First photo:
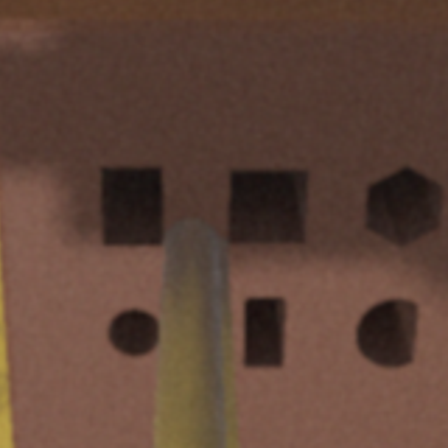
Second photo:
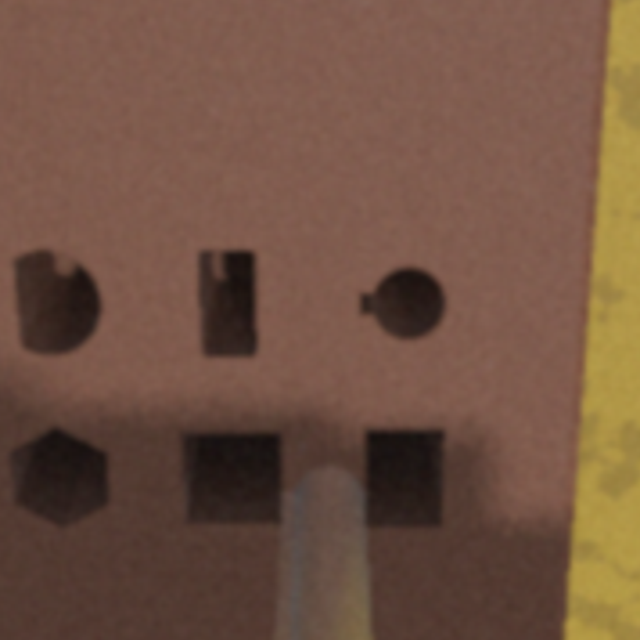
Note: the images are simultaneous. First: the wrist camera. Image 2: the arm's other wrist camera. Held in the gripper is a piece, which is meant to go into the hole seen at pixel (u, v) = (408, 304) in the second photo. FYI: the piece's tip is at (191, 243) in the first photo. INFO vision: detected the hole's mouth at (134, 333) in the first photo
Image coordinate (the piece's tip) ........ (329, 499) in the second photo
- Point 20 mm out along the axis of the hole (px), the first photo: (129, 398)
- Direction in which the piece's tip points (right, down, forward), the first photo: [0.00, -0.46, 0.89]
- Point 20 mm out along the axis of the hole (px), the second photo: (417, 366)
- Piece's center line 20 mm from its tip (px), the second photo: (329, 581)
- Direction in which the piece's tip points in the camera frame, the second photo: [0.00, -0.46, 0.89]
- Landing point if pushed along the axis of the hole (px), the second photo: (329, 465)
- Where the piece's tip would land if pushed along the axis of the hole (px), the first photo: (191, 217)
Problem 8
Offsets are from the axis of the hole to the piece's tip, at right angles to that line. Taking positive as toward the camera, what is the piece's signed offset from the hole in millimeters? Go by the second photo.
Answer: -18 mm
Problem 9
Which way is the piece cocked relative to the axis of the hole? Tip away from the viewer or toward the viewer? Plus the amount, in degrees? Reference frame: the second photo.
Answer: 0 degrees
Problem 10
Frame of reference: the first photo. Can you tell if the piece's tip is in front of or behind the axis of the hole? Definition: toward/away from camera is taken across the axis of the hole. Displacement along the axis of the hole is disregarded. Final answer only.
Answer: In front
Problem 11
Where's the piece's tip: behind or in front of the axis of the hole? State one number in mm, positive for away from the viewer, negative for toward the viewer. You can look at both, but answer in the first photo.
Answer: -19
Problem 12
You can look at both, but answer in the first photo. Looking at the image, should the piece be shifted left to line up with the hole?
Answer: Yes
